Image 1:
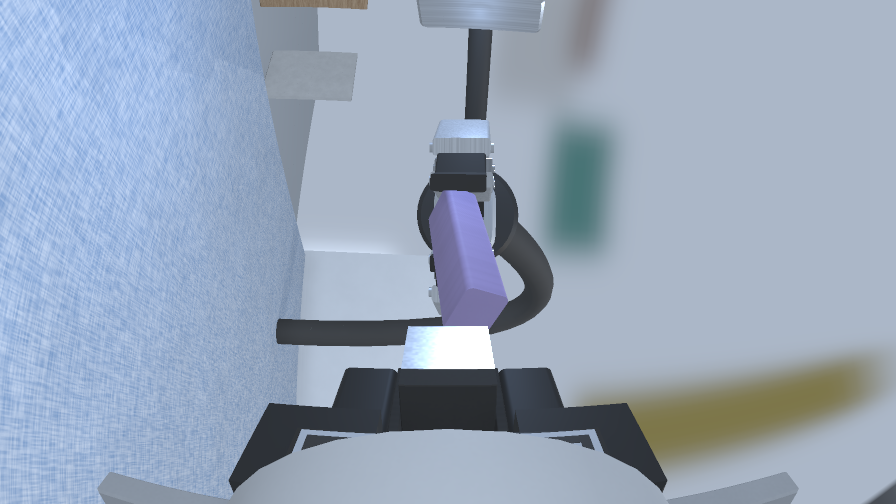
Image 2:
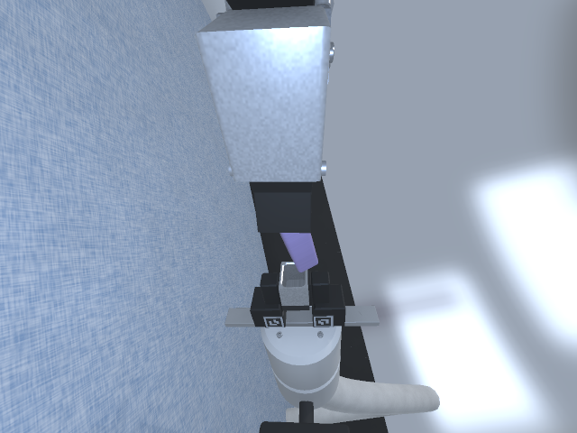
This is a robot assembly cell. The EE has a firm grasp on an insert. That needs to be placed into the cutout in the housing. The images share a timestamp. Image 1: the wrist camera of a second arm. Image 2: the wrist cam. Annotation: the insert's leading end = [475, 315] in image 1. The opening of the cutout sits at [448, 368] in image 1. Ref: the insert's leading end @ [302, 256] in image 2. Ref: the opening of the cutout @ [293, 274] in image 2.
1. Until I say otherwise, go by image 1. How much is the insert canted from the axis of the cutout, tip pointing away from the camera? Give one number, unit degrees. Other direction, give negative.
+18
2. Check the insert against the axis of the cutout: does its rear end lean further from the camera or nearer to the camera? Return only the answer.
Nearer
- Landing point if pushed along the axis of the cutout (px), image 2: [305, 278]
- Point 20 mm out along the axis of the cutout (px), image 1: [448, 332]
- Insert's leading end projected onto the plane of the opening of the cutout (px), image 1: [479, 353]
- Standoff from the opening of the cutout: 22 mm
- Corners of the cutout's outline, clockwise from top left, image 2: [283, 263], [304, 263], [304, 285], [281, 286]
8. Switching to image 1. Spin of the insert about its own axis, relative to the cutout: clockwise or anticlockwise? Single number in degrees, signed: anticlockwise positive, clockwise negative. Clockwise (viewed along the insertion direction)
+24
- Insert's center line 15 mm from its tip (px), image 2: [298, 244]
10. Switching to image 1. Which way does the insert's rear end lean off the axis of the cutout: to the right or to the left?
Left
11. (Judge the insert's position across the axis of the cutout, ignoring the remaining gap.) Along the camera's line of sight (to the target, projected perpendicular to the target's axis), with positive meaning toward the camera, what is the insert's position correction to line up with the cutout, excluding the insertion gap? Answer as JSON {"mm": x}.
{"mm": -4}
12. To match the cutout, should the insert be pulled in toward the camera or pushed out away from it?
Pushed out
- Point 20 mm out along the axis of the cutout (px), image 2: [290, 254]
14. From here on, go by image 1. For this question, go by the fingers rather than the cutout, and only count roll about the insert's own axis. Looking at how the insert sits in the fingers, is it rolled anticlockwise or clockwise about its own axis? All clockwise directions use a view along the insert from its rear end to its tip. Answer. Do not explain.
Anticlockwise
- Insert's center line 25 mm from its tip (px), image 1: [464, 264]
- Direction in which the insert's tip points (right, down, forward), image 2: [0.22, 0.59, 0.78]
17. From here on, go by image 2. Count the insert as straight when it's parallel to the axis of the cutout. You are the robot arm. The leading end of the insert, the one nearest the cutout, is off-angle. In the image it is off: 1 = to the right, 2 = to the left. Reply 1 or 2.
1
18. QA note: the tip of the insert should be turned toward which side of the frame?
Left
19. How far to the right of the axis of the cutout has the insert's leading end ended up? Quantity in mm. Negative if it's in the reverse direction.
+8
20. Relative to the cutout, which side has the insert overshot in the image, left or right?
Right
